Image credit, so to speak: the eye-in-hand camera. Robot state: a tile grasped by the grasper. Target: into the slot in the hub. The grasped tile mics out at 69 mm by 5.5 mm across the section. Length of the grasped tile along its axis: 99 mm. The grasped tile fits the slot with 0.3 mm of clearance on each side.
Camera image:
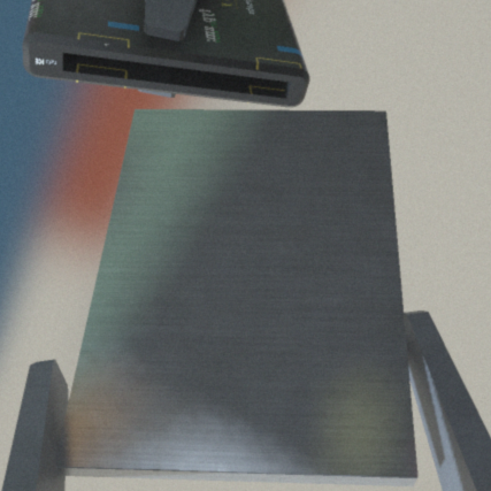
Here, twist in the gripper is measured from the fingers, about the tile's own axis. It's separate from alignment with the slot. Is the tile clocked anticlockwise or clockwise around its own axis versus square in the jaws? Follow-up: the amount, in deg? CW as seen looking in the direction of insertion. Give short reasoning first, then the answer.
Across its leading end, its midline runs from x=136, y=116 to x=385, y=117
Square in the fingers, that would run from x=136, y=114 to x=385, y=118
So it's rolled about 1° anticlockwise
So: 1° anticlockwise
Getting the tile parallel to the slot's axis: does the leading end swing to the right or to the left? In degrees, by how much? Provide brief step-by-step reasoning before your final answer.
Leading end at x=260, y=116
50 mm back along its center line: x=249, y=265
If it were straight, that would be at x=288, y=244
The difference has a component of 41.2 px to the left
At about 4.34 px/mm, that's 41.2 / 4.34 = 9.5 mm
Its back end leans asin(9.5 / 50) = 11° that way, so its leading end points to the right
So: 11° left
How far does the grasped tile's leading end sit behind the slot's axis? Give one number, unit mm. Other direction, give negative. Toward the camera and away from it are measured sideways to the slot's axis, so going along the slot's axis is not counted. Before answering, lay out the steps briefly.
Leading end at x=260, y=116, slot at x=180, y=76
Gap along the axis ≈ 29.6 mm
Pushed straight in, it lands at x=247, y=60
Its miss has a component of 6.0 px toward the viewer
Scale that way ≈ 2.9 px/mm
Offset = 6.0 / 2.9 = 2.1 mm
So: -2.1
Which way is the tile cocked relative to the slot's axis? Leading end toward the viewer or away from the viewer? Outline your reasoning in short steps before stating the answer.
Leading end at x=260, y=116
50 mm back along its center line: x=249, y=265
If it were straight, that would be at x=288, y=244
The difference has a component of 18.6 px away from the viewer
At about 2.96 px/mm, that's 18.6 / 2.96 = 6.3 mm
Its back end leans asin(6.3 / 50) = 7° that way, so its leading end points toward the viewer
So: toward
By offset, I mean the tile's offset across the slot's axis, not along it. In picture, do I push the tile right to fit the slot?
No
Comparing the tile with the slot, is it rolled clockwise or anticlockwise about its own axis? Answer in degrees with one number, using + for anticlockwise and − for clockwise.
+15
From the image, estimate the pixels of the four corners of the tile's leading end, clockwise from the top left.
x=134, y=108, x=386, y=110, x=384, y=125, x=138, y=123
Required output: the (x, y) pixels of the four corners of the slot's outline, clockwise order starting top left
x=62, y=52, x=291, y=82, x=286, y=98, x=62, y=71
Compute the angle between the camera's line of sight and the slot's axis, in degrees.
31
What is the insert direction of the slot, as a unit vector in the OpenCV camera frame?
[-0.14, -0.72, 0.68]
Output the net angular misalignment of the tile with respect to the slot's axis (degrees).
13
